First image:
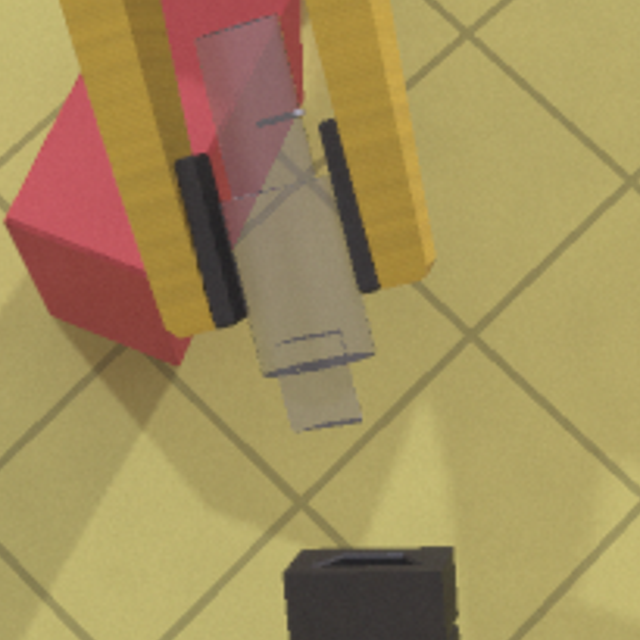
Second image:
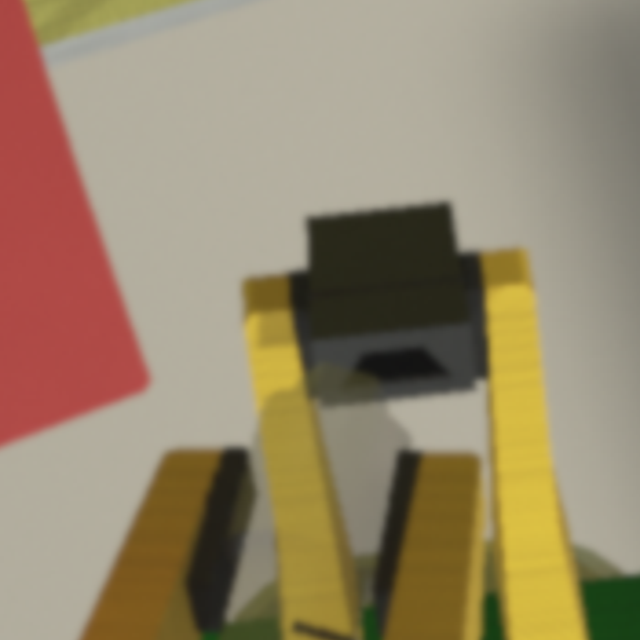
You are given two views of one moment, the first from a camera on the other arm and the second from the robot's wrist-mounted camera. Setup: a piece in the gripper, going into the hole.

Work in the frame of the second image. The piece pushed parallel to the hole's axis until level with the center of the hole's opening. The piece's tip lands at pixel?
(342, 305)

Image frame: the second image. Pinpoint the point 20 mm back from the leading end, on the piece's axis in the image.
(313, 527)

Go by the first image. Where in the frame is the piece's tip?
(334, 424)

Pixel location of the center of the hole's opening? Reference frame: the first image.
(369, 559)

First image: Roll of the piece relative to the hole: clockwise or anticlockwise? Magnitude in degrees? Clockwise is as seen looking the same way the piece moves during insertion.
21 degrees clockwise

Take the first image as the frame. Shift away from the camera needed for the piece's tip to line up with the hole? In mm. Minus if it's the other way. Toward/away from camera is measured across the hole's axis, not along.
-9

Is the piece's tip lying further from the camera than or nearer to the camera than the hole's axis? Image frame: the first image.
further

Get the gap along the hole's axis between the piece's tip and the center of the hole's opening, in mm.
12

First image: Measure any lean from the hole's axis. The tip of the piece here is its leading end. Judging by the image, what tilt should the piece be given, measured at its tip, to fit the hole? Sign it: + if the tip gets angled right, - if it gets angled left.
-11°

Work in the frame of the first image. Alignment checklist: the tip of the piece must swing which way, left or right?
left

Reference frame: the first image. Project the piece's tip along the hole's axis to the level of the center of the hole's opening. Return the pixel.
(343, 538)

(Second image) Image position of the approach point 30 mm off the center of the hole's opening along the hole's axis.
(416, 570)

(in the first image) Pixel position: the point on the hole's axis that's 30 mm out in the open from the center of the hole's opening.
(349, 258)

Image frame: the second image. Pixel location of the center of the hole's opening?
(394, 366)

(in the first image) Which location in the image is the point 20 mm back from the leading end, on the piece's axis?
(285, 235)

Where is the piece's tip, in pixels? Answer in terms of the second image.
(347, 380)

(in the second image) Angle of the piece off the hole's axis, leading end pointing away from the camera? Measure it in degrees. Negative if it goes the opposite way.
-1

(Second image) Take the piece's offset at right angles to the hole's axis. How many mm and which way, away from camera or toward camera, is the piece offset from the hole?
8 mm toward the camera.

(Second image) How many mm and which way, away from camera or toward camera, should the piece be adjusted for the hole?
8 mm away from the camera.
